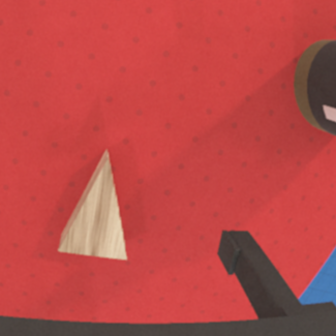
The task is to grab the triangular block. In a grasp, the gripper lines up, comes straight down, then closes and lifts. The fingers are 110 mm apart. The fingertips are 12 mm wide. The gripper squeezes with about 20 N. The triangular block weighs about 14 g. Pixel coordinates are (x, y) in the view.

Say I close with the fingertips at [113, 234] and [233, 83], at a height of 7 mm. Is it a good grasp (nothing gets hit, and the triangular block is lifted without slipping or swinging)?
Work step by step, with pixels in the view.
Way in: a finger hits the triangular block at [95, 255].
Answer: No
